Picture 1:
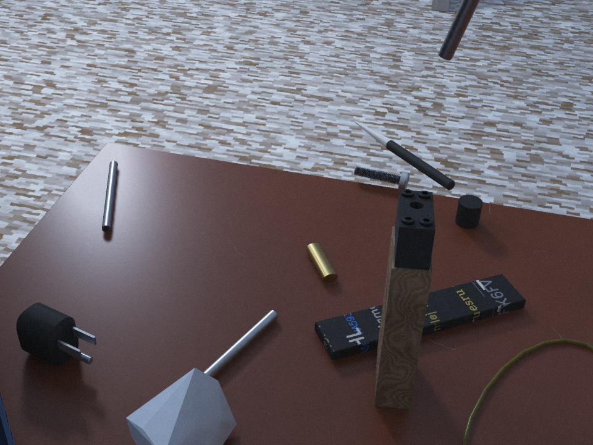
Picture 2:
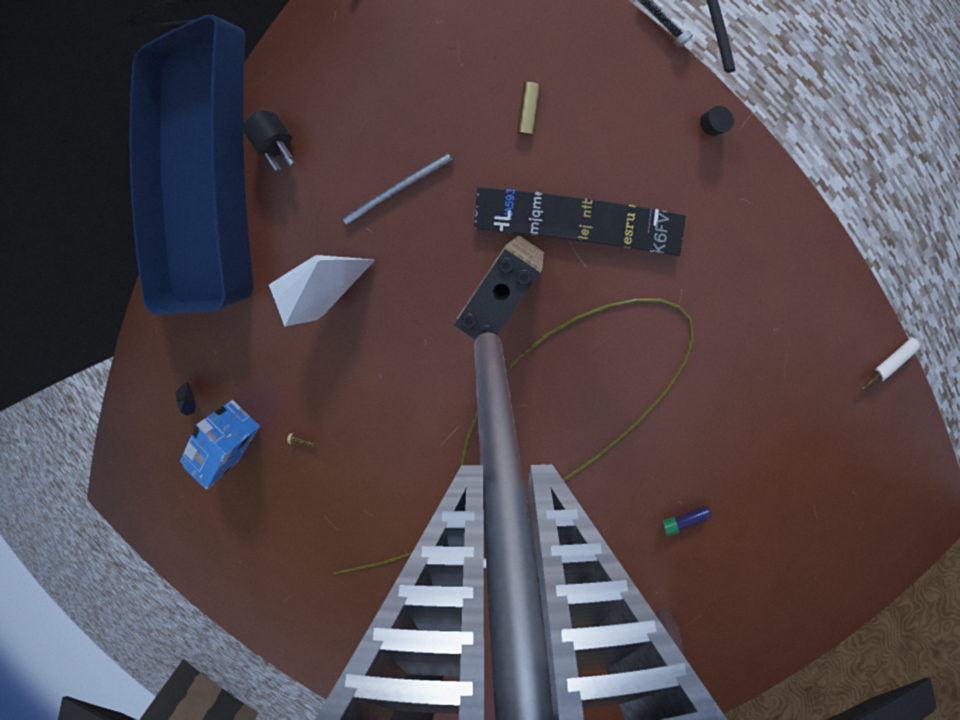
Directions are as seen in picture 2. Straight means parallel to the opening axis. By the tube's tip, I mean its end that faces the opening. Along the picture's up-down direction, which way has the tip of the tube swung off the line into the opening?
Upward
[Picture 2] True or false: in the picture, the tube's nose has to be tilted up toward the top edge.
False
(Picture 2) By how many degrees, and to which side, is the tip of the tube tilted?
7° to the left
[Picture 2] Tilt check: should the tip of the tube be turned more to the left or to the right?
right
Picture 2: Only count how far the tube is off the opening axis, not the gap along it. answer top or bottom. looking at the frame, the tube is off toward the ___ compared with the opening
bottom
